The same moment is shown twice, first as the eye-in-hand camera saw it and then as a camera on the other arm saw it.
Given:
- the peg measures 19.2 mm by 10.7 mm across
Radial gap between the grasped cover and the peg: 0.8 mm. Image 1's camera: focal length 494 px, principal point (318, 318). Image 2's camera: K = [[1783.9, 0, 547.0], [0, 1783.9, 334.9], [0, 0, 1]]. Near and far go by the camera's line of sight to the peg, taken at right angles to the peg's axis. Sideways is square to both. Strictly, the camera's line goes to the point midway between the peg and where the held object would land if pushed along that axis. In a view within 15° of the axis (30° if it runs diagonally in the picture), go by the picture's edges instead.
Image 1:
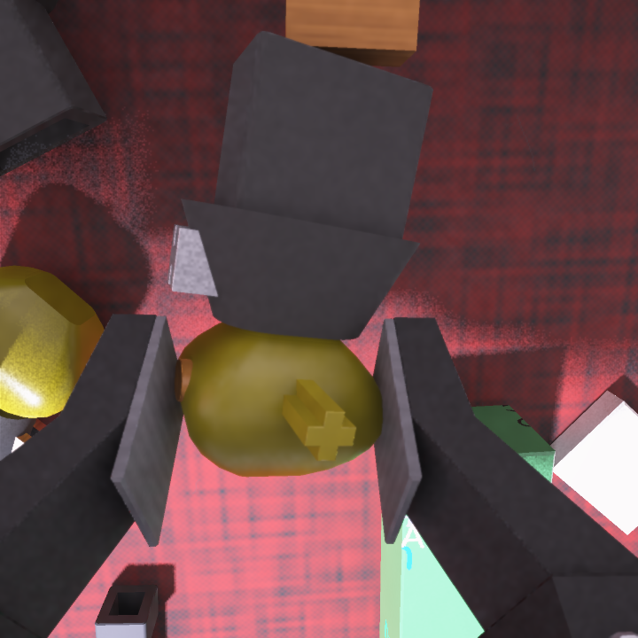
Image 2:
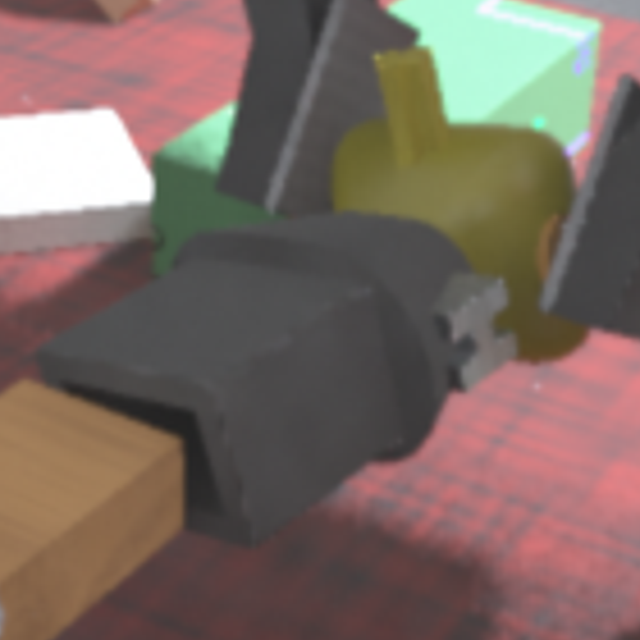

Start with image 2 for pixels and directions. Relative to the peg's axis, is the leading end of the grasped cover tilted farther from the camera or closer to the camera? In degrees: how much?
10 deg farther

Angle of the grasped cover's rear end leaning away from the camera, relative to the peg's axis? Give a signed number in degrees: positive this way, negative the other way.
-10

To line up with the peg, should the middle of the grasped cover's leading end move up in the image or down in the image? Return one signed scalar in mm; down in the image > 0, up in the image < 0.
-2

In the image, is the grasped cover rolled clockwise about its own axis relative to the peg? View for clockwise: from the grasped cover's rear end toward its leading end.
Yes

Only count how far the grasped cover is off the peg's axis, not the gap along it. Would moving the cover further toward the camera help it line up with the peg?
No

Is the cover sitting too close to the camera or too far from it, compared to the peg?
Too close

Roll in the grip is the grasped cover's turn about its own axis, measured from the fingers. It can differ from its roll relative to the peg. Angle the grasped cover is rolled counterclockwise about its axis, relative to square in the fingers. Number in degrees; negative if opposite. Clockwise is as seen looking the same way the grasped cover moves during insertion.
-18
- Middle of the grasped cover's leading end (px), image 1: (330, 75)
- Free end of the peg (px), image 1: (347, 56)
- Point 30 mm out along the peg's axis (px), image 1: (340, 249)
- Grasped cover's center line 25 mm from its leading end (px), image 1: (302, 234)
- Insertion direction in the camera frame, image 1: [0.02, -0.96, -0.27]
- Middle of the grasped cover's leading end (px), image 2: (141, 447)
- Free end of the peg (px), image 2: (103, 453)
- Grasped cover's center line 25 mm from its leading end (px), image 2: (308, 339)
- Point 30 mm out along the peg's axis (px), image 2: (271, 327)
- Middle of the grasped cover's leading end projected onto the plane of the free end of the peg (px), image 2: (124, 460)
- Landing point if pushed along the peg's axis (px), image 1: (330, 55)

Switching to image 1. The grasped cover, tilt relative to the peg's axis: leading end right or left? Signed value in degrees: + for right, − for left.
+9

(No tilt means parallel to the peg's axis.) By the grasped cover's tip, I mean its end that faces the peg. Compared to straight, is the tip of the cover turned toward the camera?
No
